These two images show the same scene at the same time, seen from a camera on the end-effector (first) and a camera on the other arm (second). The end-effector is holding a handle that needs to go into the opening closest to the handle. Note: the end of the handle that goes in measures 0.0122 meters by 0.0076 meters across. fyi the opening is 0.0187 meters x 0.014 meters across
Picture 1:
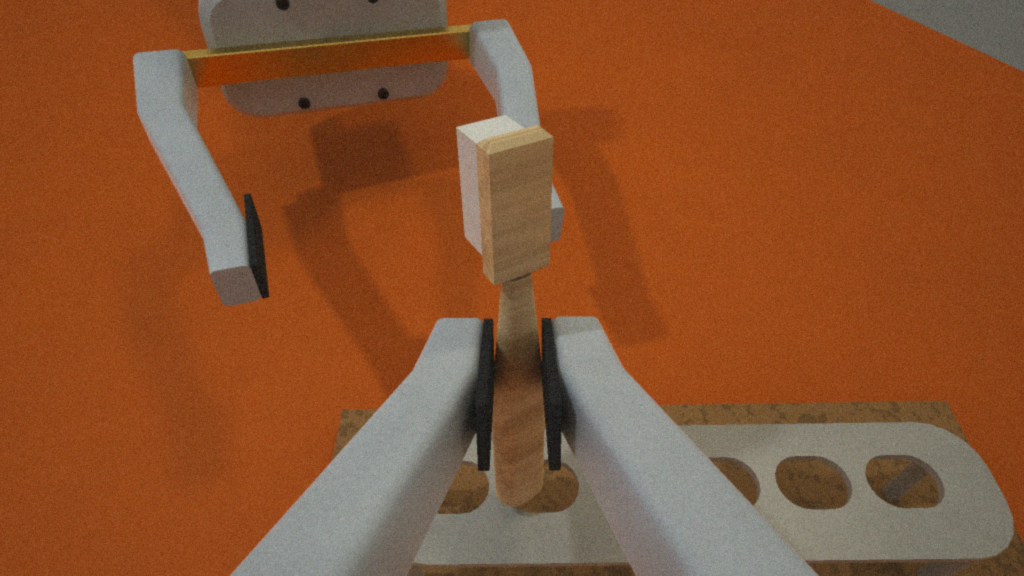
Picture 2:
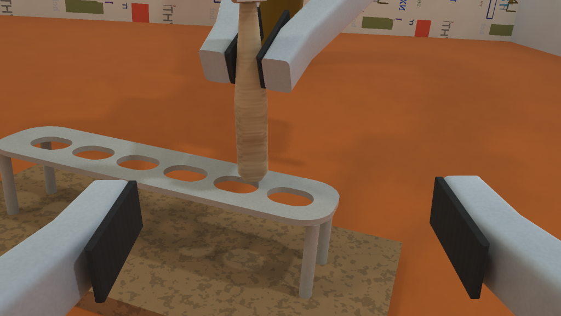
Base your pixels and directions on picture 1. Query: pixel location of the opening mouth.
(542, 485)

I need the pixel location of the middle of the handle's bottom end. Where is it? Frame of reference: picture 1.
(519, 496)

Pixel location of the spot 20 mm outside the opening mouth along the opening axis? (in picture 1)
(543, 450)

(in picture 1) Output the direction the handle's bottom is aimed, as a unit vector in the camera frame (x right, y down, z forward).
[0.02, 0.77, 0.64]

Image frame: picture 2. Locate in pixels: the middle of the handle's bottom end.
(253, 178)

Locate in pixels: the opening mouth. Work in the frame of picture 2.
(236, 184)

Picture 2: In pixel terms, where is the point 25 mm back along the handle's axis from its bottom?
(251, 124)

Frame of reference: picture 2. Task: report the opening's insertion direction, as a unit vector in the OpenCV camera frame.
[-0.07, 0.92, 0.39]

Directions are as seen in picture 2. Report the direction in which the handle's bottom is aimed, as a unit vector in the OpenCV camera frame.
[-0.01, 0.85, 0.53]

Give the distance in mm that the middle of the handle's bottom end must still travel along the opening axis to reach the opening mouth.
2 mm

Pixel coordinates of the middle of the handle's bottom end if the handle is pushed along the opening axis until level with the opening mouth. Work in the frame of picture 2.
(252, 183)

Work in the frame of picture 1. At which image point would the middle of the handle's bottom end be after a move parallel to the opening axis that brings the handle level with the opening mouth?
(519, 499)

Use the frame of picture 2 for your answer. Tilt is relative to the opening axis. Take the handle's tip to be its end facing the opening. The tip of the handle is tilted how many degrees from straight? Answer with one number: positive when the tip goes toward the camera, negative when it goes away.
-9°

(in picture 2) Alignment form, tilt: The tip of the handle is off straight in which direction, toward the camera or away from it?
The tip is off straight by 9° away from the camera.

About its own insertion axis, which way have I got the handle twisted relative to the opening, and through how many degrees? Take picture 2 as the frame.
Counterclockwise, through 30 degrees.

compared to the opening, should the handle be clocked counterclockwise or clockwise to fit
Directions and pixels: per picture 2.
clockwise

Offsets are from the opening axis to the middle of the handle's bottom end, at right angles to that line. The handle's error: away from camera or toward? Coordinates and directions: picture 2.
Away from the camera.

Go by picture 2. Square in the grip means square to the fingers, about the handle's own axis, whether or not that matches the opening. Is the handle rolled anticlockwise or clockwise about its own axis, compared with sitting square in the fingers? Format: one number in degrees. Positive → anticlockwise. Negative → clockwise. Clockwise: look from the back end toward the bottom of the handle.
+30

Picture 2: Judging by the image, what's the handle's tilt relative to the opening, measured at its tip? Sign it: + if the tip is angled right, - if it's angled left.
4°

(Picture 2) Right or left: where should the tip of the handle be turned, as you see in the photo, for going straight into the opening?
left

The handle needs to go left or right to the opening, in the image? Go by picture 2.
Left

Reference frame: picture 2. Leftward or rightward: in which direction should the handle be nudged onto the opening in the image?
Leftward
